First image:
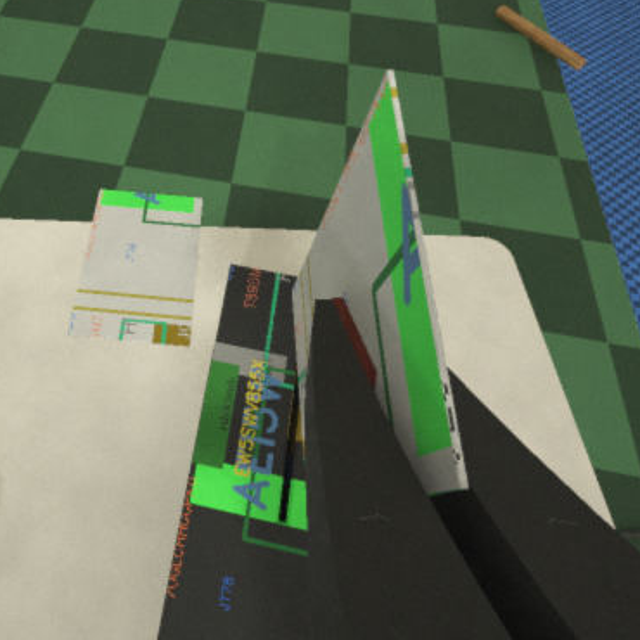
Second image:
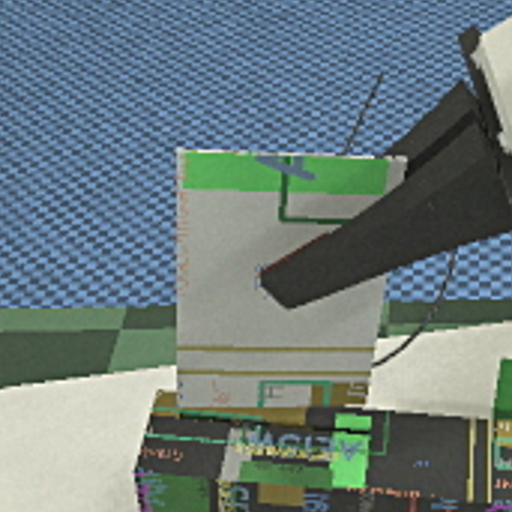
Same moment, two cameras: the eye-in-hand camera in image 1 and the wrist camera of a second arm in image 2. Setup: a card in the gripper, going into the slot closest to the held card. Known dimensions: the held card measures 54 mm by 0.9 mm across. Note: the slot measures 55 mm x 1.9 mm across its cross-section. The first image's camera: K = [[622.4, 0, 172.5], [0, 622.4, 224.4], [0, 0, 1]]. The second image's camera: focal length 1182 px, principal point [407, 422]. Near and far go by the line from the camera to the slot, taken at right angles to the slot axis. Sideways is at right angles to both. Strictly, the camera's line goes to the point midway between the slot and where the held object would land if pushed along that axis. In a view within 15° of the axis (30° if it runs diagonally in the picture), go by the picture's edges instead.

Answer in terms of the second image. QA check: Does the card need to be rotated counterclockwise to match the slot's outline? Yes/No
No
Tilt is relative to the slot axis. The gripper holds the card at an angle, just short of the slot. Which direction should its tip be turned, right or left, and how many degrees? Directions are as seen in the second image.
Right, 4 degrees
